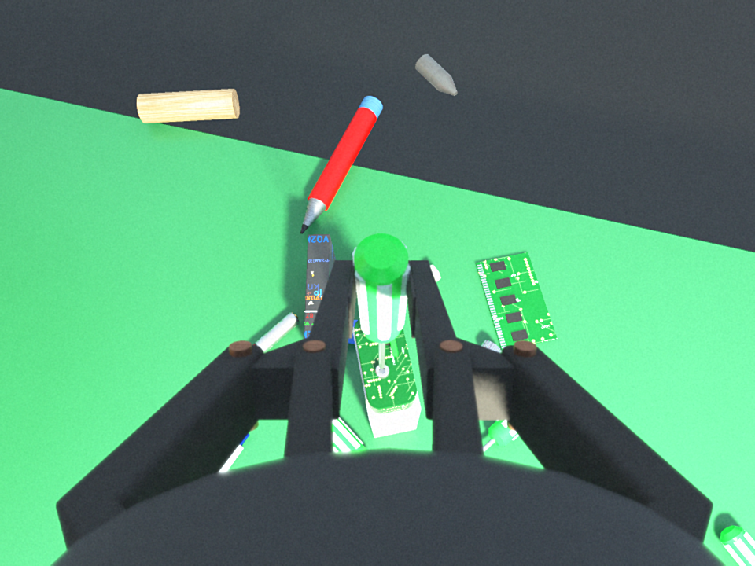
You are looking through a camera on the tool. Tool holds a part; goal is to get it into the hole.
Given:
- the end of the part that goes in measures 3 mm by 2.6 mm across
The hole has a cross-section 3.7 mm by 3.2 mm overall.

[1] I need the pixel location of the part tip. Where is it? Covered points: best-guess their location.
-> (381, 365)
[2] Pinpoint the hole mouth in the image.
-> (382, 370)
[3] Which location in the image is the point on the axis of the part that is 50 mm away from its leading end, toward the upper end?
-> (381, 337)
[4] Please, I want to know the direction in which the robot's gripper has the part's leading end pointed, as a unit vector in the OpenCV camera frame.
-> [0.01, 0.38, 0.92]
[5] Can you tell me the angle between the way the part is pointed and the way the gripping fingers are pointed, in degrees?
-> 43°
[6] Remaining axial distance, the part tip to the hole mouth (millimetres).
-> Unclear from nearly end-on: about 0 to 22 mm. A side view would help.
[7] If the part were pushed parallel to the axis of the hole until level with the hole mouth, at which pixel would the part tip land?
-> (382, 373)
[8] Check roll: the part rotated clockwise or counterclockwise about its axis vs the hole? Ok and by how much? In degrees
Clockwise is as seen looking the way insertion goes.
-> Unclear from this view: probably between 27° clockwise and 15° counterclockwise. A closer look or another angle would help.
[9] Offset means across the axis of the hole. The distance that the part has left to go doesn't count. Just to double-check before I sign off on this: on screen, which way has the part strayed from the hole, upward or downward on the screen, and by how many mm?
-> Downward, 1.8 mm
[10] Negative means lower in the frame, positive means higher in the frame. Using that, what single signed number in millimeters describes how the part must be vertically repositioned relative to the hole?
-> +1.8 mm
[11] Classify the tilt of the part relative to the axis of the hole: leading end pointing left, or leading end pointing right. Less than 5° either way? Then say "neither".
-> neither
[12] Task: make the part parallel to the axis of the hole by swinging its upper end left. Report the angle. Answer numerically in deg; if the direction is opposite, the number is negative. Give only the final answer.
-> 1
